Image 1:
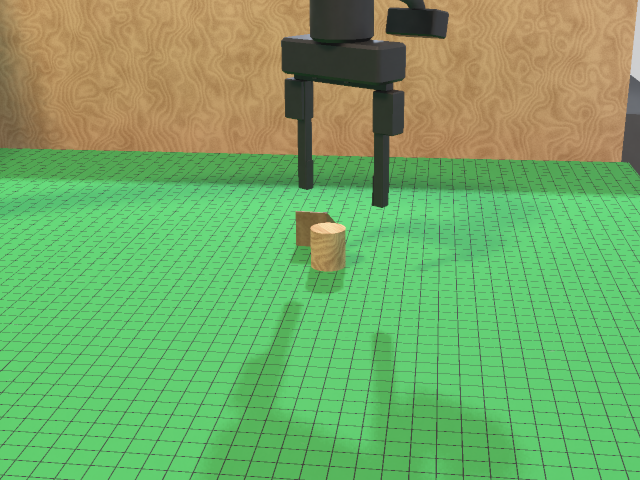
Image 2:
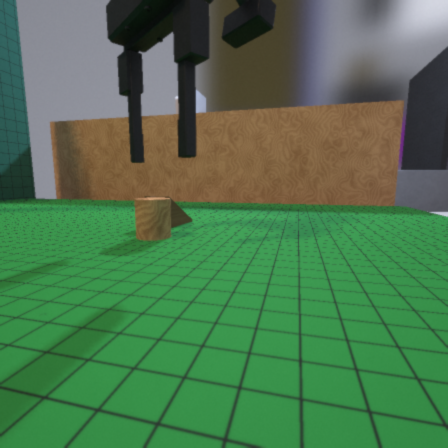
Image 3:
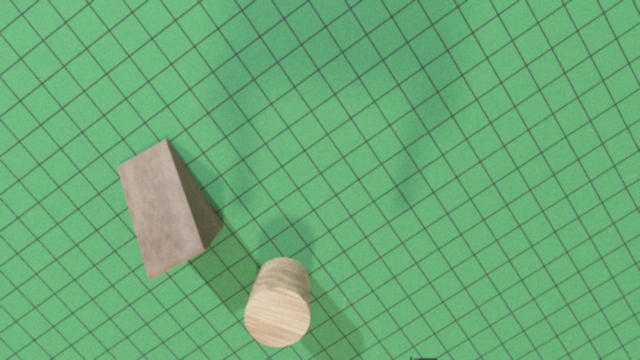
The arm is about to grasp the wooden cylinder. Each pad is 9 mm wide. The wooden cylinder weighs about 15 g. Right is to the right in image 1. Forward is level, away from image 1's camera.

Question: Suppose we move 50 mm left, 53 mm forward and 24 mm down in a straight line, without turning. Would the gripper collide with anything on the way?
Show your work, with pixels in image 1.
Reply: Path of the gripper's tip: (341, 196) to (285, 206)
Height above the table: 67 mm to 42 mm
Nothing is in the way.
Answer: No
